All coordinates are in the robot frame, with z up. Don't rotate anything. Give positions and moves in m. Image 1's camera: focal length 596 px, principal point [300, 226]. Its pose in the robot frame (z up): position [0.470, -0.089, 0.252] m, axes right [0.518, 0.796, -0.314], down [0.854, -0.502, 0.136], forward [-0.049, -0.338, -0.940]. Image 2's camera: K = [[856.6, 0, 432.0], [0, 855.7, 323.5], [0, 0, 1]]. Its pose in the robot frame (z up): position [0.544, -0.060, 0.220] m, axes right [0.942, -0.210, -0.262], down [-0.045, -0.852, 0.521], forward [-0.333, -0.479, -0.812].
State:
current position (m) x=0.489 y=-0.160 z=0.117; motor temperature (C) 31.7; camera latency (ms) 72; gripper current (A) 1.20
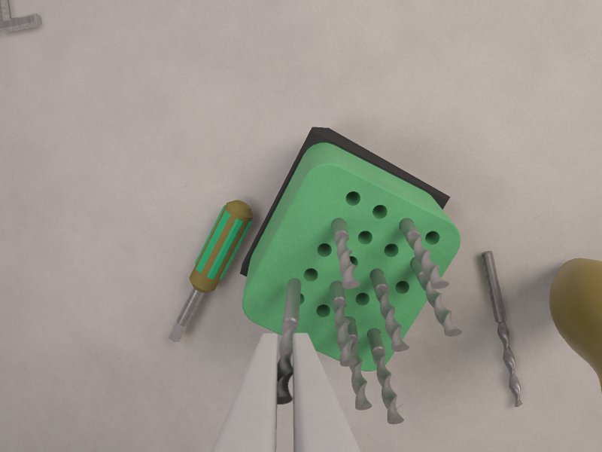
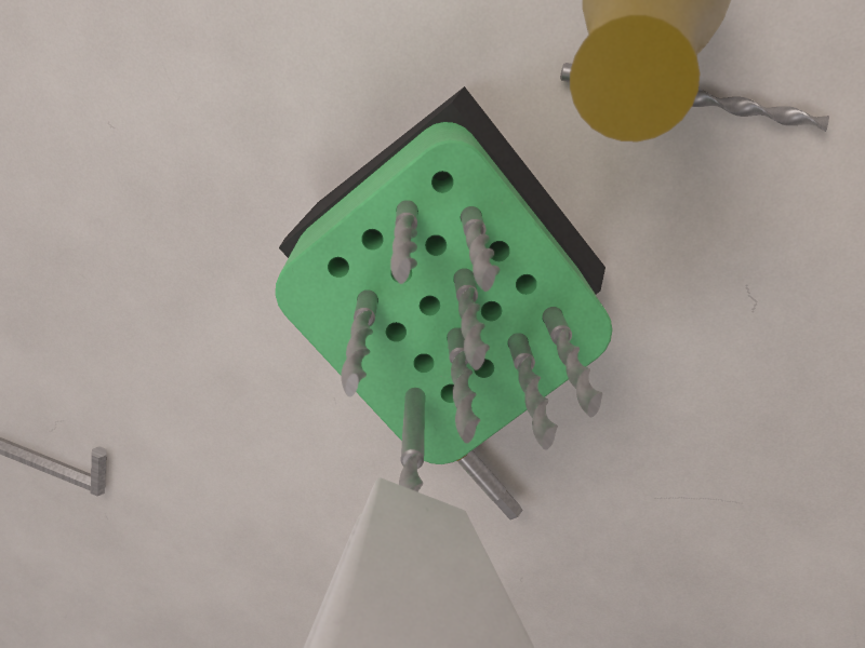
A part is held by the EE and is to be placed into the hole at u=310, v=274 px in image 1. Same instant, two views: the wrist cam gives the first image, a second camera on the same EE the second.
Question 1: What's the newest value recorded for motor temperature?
31.7 C
